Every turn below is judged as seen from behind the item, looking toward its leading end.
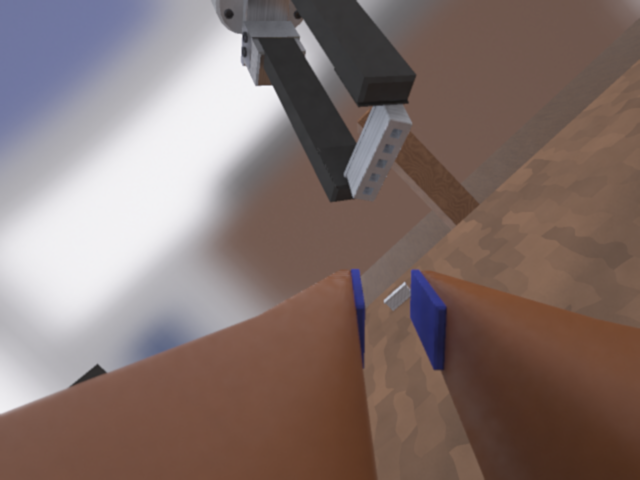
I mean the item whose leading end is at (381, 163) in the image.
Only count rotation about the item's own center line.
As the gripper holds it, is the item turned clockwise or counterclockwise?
counterclockwise

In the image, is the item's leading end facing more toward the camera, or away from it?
toward

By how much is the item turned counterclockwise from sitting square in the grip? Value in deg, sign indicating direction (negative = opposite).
9
